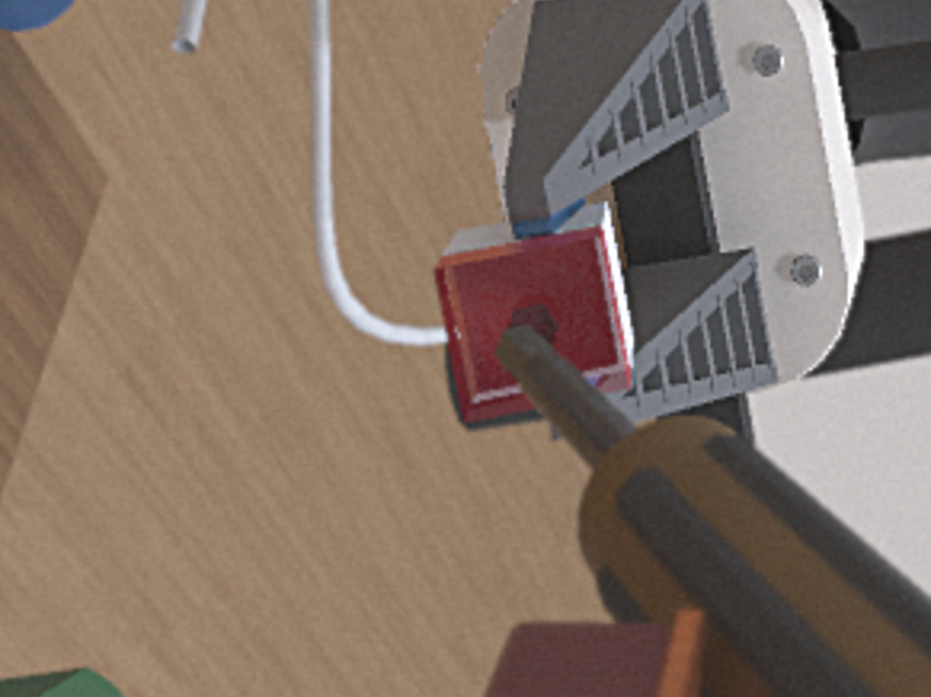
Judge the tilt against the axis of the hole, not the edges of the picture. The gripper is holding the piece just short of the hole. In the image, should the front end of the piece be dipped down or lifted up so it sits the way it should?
down

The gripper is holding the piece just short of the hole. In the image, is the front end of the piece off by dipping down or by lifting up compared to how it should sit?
up

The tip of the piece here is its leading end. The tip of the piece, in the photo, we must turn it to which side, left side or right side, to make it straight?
right

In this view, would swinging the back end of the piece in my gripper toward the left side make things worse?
No

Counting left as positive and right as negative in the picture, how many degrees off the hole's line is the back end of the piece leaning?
-19°

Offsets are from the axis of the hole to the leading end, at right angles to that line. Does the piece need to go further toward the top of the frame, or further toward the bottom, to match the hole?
Further toward the bottom

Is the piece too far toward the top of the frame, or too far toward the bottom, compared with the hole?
Too far toward the top
